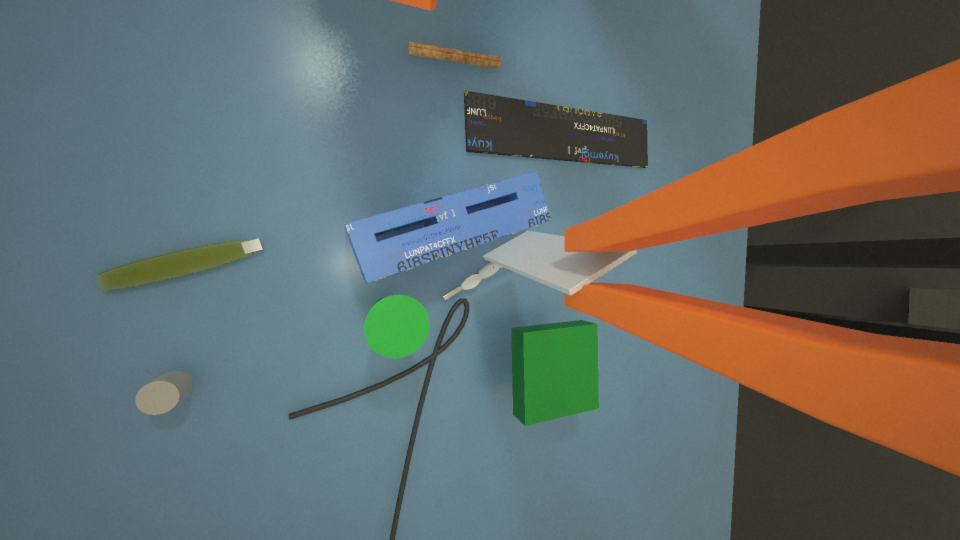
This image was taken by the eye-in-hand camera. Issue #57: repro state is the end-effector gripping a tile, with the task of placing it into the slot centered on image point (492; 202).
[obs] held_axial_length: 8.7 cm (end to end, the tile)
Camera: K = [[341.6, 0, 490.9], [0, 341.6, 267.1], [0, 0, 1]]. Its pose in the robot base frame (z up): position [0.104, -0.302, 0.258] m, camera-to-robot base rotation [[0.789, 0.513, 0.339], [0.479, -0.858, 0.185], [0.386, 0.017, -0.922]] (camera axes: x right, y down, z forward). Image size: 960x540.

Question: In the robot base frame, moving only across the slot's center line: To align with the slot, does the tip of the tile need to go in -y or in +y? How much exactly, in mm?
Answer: +y, 16.9 mm

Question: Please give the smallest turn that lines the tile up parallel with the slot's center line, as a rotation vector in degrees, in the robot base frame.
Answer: [-8, -5, 0]

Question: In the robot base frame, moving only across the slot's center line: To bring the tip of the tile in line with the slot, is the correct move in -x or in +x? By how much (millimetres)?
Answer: -x, 19.8 mm

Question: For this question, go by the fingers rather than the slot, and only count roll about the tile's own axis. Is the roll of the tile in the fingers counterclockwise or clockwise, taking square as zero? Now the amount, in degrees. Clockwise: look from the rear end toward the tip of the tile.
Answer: Counterclockwise, 29°

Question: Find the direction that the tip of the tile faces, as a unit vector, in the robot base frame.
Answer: [-0.08, 0.14, -0.99]

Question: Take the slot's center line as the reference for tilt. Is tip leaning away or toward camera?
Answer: away

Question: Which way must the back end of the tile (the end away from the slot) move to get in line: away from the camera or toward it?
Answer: Away from the camera

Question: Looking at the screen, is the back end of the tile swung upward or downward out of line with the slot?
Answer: downward

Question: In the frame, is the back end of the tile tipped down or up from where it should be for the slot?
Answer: down

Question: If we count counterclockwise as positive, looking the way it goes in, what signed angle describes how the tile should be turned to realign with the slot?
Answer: -10°

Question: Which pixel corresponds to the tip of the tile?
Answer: (506, 244)

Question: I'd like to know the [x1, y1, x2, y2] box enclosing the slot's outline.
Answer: [465, 192, 518, 214]

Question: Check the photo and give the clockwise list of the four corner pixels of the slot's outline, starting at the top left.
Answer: (465, 207), (516, 192), (518, 198), (468, 214)

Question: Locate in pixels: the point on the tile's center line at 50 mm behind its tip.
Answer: (551, 256)

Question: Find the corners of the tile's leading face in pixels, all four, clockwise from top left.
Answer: (482, 255), (527, 230), (529, 234), (484, 259)

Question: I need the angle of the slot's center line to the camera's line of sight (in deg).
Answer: 25°

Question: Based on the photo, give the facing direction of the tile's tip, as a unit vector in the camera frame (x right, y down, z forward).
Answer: [-0.38, -0.17, 0.91]

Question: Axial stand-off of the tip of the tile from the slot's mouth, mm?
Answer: 1.5 mm

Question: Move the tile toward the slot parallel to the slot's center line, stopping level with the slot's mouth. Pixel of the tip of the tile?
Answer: (505, 244)
